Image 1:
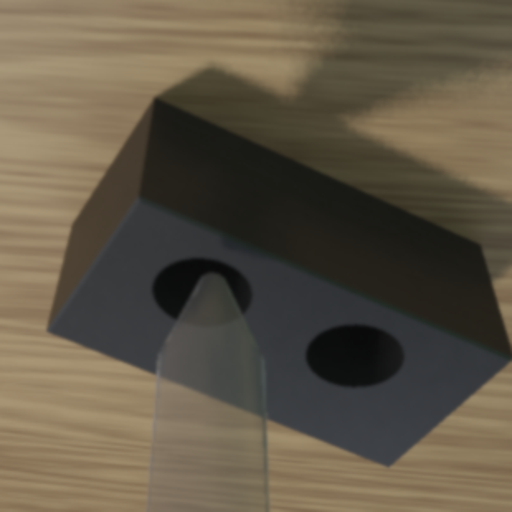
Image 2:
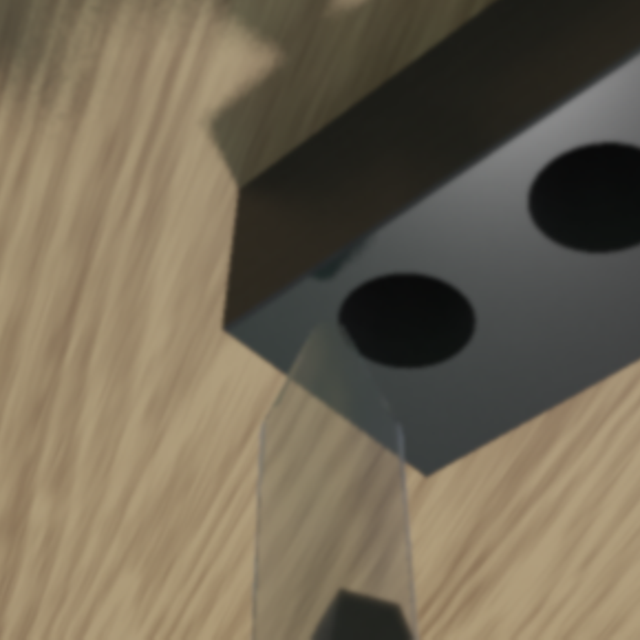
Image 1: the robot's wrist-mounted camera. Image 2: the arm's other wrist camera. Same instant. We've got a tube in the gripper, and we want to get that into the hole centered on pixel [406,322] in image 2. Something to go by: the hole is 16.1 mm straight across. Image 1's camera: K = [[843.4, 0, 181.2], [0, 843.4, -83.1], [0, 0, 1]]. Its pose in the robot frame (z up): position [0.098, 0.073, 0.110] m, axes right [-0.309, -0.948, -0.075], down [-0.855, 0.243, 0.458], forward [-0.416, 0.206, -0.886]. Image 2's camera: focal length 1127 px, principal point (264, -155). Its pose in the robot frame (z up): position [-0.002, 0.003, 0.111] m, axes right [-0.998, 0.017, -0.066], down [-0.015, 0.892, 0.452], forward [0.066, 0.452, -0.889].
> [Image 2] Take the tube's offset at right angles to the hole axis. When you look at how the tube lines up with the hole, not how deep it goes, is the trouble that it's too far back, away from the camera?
No

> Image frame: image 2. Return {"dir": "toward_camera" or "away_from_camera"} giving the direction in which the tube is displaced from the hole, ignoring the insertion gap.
{"dir": "toward_camera"}

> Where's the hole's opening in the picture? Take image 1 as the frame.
(202, 293)

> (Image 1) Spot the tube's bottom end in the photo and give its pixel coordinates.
(212, 281)

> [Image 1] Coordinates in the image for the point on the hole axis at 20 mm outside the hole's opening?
(194, 416)

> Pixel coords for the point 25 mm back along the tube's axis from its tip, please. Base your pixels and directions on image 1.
(209, 457)

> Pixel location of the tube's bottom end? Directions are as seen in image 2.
(328, 332)

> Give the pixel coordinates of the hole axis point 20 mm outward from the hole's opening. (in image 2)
(415, 486)

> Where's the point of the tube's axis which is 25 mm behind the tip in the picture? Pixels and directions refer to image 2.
(333, 561)

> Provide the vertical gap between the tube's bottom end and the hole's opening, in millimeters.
5.9 mm

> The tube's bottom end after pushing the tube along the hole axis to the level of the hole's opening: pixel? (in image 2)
(329, 289)

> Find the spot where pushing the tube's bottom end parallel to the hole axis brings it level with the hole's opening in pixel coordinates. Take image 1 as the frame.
(214, 249)
